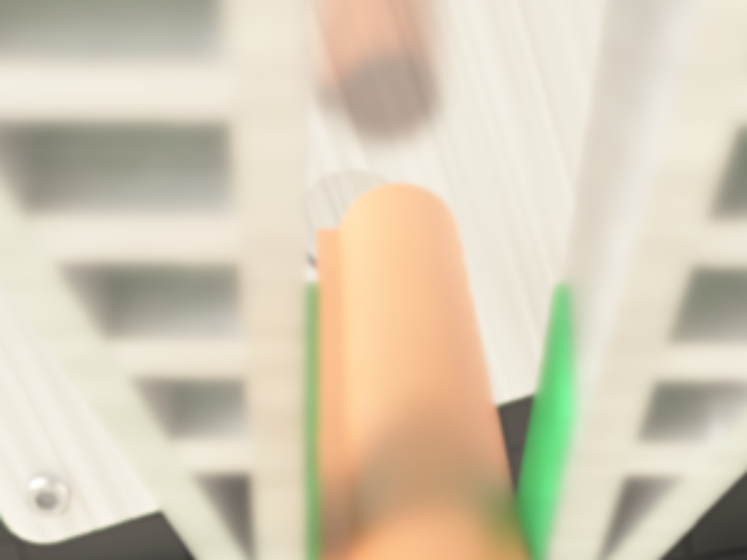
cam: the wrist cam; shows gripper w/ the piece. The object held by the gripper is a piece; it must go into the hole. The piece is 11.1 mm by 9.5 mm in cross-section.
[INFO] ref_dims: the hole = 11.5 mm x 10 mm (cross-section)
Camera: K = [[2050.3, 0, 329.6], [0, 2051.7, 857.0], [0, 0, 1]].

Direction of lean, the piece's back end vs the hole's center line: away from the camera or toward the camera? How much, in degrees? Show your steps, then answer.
If it were straight, the piece would be seen about 27° from end-on
It's seen about 16° from end-on
Its back end leans 27 - 16 = 11° toward the camera, so its tip points away from the camera
=> Toward, 11 degrees

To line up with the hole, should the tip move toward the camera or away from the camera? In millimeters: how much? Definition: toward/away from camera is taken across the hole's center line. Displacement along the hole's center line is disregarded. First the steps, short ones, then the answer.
Tip at x=398, y=245, hole at x=352, y=226
Gap along the axis ≈ 13.7 mm
Pushed straight in, it lands at x=393, y=167
Its miss has a component of 55.4 px toward the camera
Scale that way ≈ 11.45 px/mm
Offset = 55.4 / 11.45 = 4.8 mm
=> Away, 4.8 mm

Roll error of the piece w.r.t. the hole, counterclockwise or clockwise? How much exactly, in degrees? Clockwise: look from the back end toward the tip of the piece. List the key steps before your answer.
Across its tip, its midline runs from x=327, y=244 to x=470, y=245
Matched to the hole, that would run from x=331, y=269 to x=467, y=221
So it's rolled about 20° clockwise
=> Clockwise, 20 degrees
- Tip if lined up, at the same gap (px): x=355, y=305
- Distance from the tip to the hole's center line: 6.1 mm
